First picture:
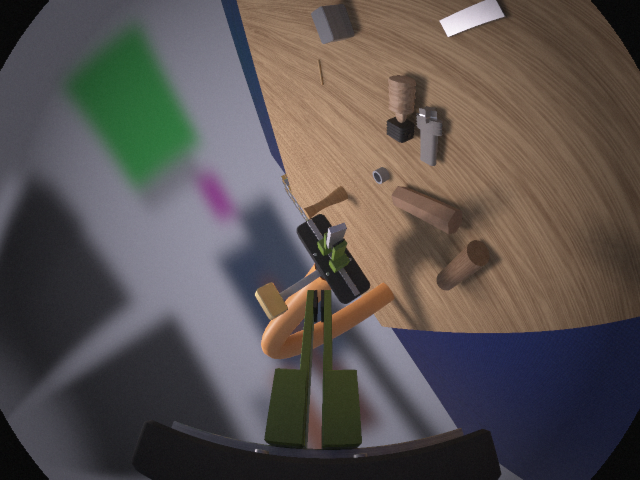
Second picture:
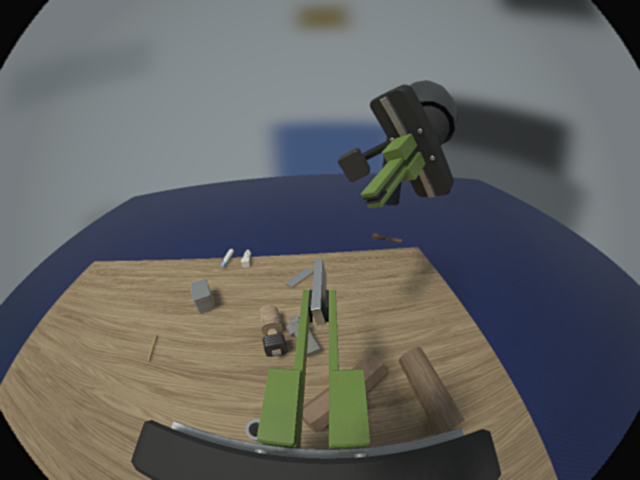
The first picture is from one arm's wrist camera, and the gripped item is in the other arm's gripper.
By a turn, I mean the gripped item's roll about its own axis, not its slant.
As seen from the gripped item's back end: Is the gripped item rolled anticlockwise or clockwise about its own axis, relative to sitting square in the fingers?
anticlockwise
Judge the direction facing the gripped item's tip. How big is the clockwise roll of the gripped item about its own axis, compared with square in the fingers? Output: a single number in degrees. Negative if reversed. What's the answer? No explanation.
12
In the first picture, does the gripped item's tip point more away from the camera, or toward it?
toward
